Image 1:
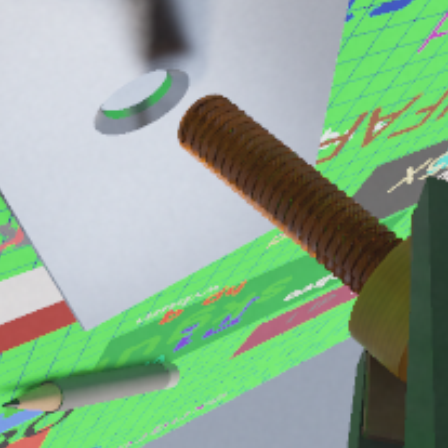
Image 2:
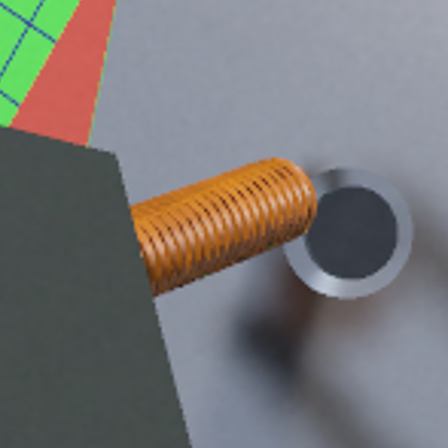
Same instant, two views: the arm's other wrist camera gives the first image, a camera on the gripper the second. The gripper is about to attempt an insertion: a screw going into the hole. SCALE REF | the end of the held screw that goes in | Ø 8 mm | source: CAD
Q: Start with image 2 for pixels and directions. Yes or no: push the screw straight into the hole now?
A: No. Swing the screw's back end 15.1 degrees up in the image and 14.5 degrees closer to the camera, pivoting on its tip. Move the screw 3 mm down in the image and 5 mm closer to the camera. Then guide it straight in.

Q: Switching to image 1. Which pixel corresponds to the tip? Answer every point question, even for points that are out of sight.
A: (202, 121)

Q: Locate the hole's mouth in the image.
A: (142, 102)

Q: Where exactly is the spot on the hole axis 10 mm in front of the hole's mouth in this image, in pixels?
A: (187, 173)

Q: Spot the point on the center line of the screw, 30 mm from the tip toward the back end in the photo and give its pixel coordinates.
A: (385, 271)

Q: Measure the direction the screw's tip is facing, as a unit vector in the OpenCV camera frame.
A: [-0.73, -0.59, 0.35]

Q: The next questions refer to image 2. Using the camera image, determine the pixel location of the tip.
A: (281, 198)

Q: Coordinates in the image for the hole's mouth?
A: (346, 232)

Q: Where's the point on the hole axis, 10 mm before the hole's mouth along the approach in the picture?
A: (309, 232)

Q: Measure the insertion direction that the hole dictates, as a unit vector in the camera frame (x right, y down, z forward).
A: [0.55, -0.01, 0.84]

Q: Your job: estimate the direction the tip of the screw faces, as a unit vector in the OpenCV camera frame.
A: [0.73, -0.26, 0.64]

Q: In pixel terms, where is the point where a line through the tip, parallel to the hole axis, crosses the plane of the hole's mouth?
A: (297, 199)

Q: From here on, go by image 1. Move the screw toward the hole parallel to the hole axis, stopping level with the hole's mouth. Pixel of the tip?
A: (183, 91)
